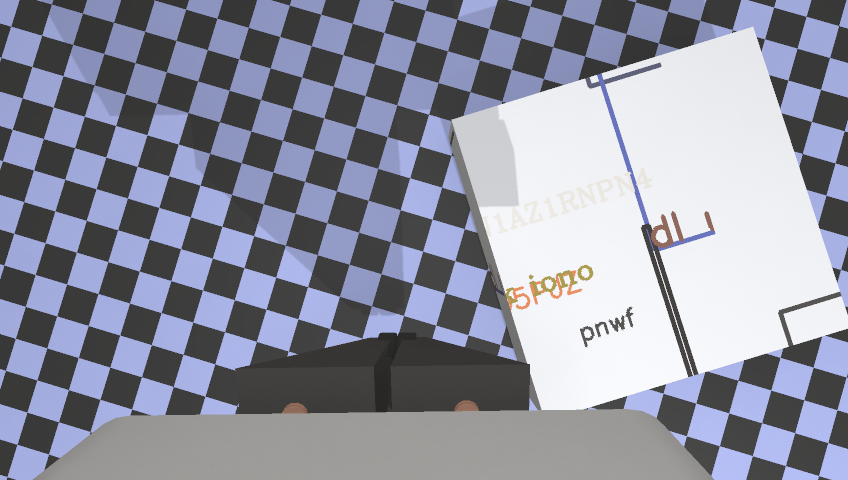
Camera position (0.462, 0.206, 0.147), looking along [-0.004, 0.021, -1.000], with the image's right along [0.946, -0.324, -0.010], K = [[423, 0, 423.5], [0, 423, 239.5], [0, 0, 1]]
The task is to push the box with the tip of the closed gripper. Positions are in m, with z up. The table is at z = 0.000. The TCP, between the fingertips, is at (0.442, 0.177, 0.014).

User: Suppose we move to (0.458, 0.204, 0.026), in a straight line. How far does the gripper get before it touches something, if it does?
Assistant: All the way

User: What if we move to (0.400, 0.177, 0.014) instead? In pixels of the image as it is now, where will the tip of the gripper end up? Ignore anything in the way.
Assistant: (270, 400)

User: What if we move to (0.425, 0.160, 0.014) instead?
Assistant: (362, 425)
